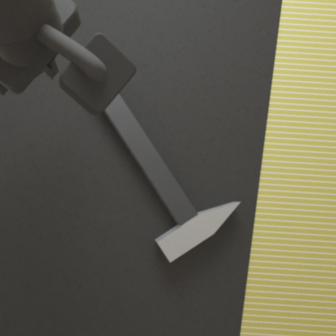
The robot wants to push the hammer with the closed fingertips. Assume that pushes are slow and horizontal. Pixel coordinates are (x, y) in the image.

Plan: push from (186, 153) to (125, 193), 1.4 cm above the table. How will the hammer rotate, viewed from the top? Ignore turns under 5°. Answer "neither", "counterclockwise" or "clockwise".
counterclockwise
